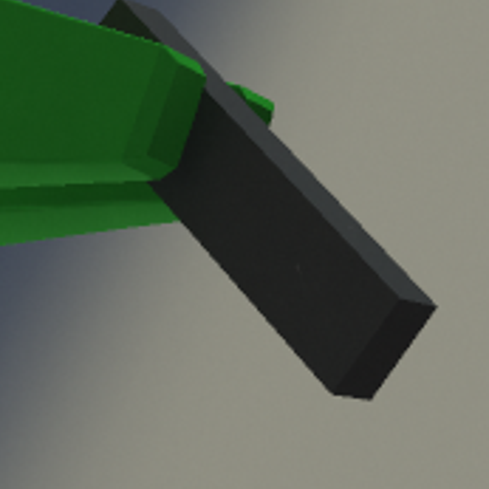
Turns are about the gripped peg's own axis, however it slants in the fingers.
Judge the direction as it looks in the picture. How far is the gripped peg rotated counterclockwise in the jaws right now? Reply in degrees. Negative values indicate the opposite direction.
+7
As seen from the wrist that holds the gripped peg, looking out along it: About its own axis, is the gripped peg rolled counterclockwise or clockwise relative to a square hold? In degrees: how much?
clockwise, 7°
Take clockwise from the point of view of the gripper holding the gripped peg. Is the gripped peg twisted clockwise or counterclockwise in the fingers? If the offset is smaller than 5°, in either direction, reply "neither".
clockwise
